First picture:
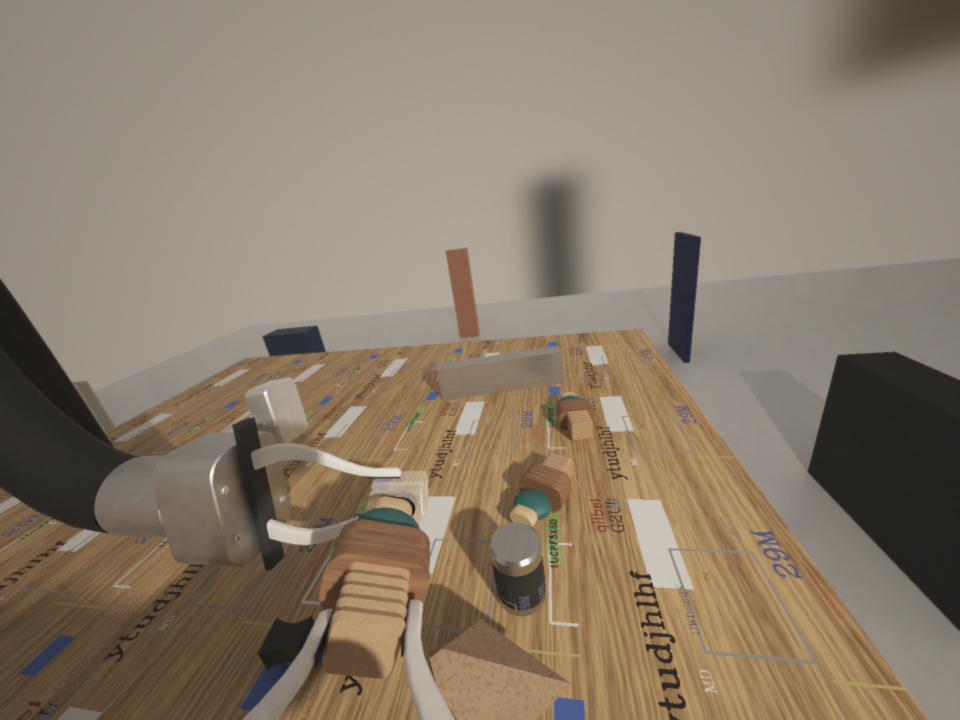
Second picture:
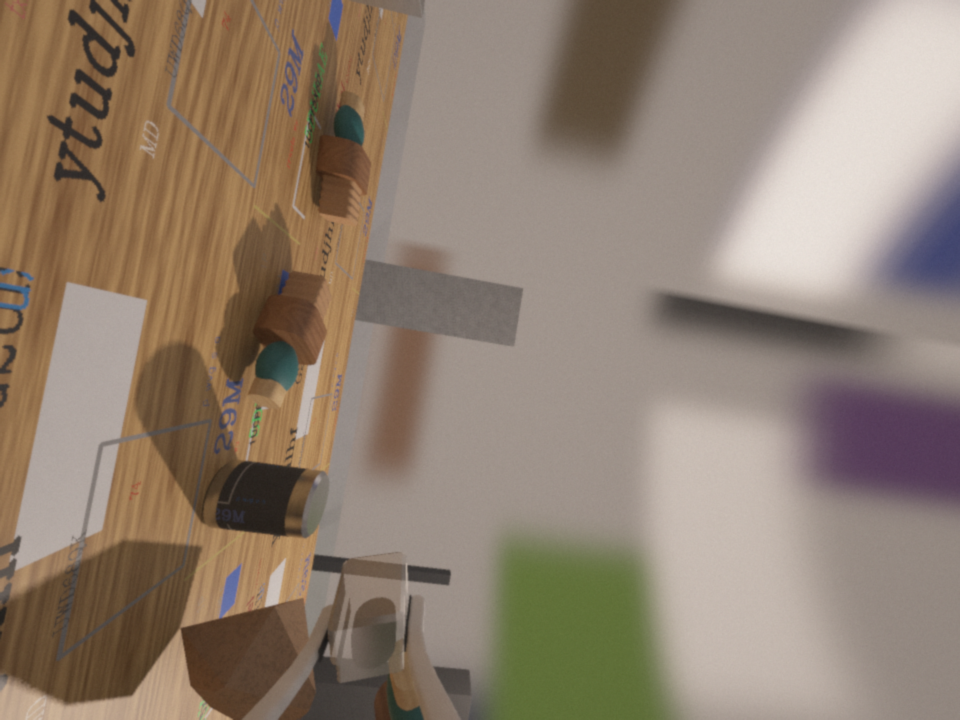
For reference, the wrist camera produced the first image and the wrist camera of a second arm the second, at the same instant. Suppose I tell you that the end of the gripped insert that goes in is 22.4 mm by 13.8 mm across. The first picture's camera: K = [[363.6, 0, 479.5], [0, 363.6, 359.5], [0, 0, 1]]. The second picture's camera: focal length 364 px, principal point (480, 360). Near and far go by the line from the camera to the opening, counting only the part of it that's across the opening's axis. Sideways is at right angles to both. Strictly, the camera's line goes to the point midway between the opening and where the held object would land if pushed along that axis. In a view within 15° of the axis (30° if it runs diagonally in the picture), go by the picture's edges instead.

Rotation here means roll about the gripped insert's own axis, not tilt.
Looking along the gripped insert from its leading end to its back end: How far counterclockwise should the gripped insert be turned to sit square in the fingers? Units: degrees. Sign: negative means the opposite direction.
-16

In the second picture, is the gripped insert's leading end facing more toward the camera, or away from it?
toward
